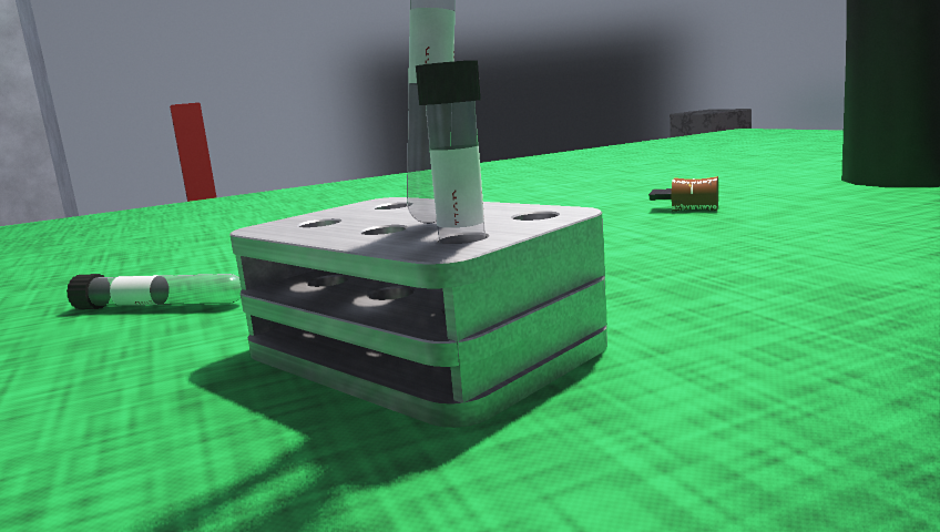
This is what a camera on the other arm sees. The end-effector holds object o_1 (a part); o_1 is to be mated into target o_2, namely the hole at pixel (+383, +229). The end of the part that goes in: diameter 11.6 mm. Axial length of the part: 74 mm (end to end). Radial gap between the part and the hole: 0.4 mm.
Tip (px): (427, 223)
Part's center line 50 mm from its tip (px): (432, 32)
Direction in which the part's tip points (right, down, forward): [-0.03, 0.98, 0.19]
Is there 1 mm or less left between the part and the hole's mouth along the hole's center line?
Yes
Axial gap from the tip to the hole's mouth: 0.08 cm
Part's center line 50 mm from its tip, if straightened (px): (408, 31)
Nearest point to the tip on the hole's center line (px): (383, 226)
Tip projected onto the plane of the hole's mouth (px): (427, 226)
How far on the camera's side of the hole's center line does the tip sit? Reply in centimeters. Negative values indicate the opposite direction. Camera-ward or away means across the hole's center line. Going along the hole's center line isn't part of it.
0.17
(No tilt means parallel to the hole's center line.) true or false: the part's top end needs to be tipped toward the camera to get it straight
true
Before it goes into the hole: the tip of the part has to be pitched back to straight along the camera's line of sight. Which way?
Away from the lens
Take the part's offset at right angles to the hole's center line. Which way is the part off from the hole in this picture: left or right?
right
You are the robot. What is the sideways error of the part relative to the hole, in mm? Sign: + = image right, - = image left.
+12.2 mm
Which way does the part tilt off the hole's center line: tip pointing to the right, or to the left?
Left
